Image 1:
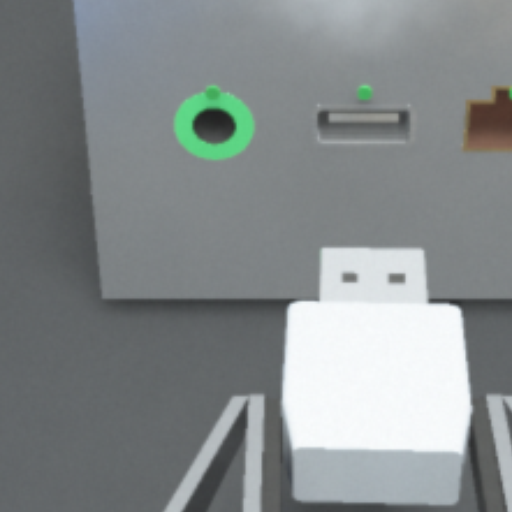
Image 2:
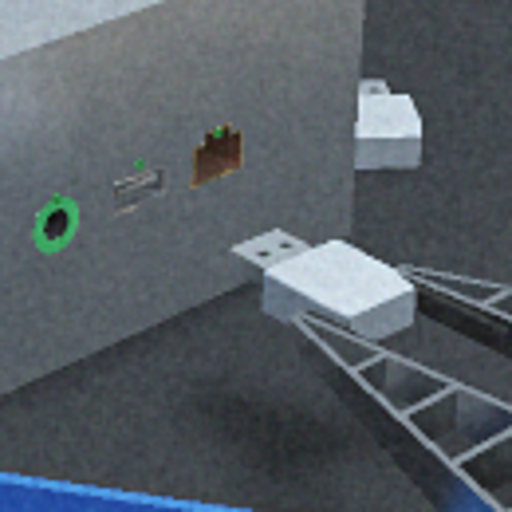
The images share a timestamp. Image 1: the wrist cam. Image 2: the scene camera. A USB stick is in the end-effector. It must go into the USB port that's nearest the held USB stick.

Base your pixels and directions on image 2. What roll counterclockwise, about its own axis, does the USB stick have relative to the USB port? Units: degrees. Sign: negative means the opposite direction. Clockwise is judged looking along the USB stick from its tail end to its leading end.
0
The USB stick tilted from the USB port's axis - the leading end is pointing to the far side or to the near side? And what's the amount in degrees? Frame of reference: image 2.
Far side, 1°
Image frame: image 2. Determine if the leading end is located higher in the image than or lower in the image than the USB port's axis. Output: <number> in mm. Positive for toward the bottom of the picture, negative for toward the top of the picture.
0
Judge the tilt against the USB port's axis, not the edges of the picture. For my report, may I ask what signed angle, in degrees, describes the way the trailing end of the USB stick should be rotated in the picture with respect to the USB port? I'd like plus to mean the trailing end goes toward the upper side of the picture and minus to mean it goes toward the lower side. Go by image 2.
+2°
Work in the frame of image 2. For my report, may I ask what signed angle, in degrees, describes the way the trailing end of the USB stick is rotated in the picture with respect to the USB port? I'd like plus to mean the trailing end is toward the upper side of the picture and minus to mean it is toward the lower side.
-2°
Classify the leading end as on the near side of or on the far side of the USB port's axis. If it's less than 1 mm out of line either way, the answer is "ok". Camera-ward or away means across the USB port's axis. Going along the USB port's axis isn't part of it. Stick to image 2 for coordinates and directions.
ok
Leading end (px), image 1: x=372, y=262
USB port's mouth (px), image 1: x=363, y=126
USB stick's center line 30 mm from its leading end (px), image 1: x=375, y=454
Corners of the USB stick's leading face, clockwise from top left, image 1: x=321, y=246, x=424, y=248, x=422, y=278, x=320, y=276
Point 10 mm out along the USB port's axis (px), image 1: x=366, y=166
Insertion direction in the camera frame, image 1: [0.00, -0.51, 0.86]
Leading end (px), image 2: x=252, y=248
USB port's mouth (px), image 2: x=138, y=190
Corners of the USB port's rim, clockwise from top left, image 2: x=113, y=188, x=163, y=168, x=163, y=192, x=114, y=213
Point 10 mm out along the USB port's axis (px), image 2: x=176, y=209
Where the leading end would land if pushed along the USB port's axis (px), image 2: x=137, y=191
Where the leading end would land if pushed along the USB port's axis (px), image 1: x=361, y=126
